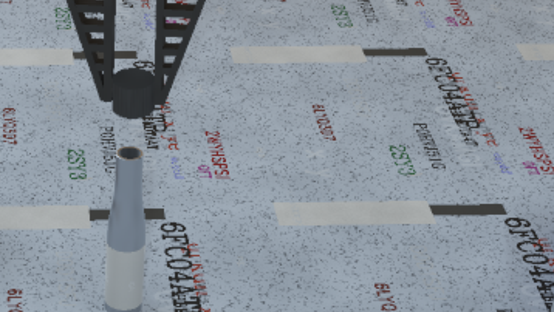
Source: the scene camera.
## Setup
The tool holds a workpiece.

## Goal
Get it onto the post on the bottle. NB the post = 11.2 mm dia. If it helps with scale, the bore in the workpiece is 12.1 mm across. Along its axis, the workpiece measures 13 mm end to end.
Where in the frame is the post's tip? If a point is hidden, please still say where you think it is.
(129, 153)

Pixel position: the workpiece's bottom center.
(133, 107)

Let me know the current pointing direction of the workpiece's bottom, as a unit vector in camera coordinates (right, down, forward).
[0.04, 0.79, 0.61]

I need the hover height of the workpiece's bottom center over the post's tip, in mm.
20.5 mm

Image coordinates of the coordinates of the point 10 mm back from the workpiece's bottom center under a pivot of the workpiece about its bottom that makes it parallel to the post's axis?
(134, 85)

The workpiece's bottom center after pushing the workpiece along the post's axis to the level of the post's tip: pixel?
(131, 152)

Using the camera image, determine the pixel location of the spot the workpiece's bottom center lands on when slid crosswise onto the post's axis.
(131, 108)

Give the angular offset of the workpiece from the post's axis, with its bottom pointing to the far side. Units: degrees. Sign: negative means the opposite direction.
2

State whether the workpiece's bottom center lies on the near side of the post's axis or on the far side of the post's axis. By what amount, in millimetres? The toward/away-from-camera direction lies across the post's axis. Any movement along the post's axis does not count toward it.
far side, 0.7 mm

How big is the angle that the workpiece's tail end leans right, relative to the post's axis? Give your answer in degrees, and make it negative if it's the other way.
-3

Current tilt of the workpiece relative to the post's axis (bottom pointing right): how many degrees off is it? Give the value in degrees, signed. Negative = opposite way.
3

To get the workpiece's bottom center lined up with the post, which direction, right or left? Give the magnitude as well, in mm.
left, 0.8 mm
